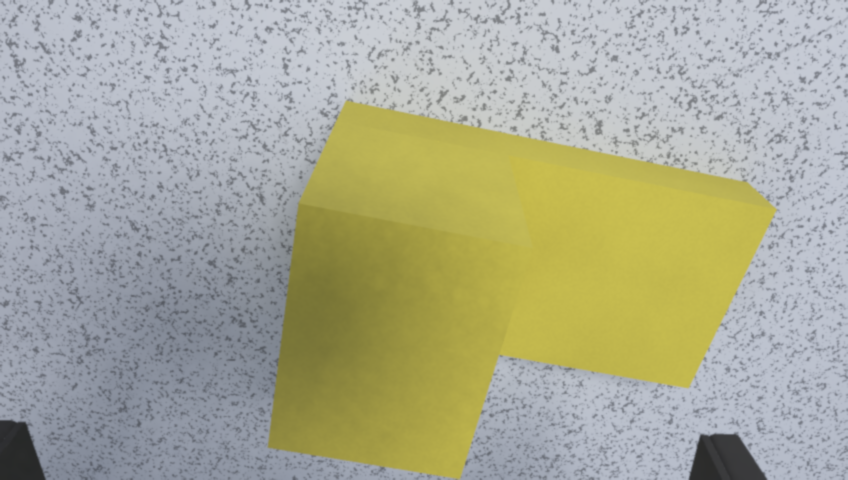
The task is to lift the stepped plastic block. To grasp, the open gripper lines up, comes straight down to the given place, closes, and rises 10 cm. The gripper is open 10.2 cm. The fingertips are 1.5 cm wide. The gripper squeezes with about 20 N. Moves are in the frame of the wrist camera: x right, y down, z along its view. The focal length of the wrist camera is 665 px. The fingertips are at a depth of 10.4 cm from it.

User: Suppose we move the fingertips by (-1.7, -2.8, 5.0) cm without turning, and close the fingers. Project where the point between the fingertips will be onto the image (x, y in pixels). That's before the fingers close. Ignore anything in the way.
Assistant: (310, 271)

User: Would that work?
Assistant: Yes

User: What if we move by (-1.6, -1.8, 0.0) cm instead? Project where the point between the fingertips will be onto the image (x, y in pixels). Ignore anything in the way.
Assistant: (257, 346)

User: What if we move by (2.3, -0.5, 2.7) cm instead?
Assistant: (494, 393)
